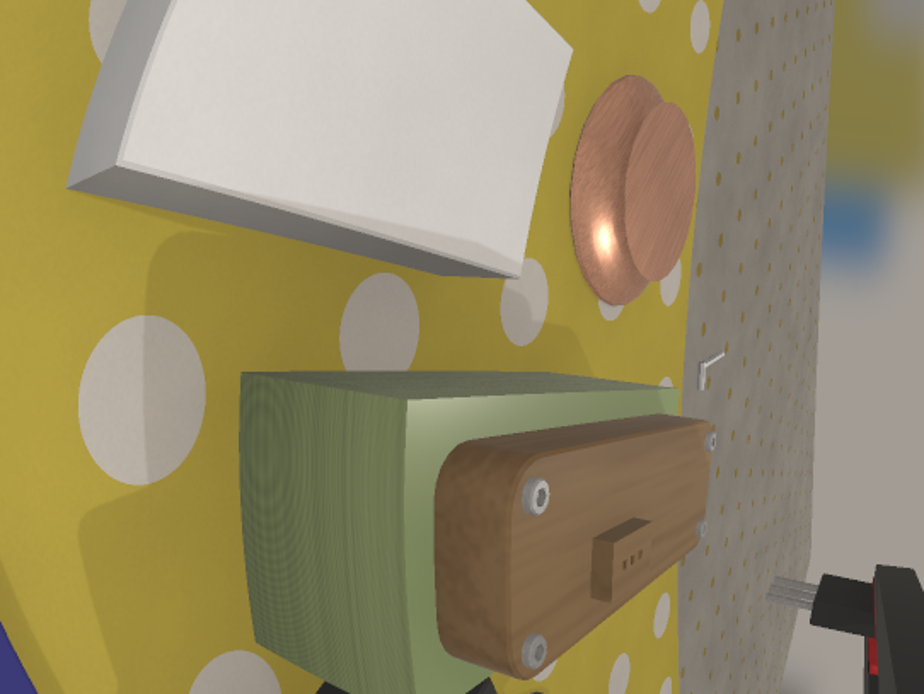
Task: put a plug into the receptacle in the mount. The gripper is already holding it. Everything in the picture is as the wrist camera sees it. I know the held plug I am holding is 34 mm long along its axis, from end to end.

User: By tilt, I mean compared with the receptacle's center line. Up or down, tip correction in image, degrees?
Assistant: Down 3°
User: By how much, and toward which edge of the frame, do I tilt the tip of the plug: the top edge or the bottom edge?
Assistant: 3° toward the bottom edge
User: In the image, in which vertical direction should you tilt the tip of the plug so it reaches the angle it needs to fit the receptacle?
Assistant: Down
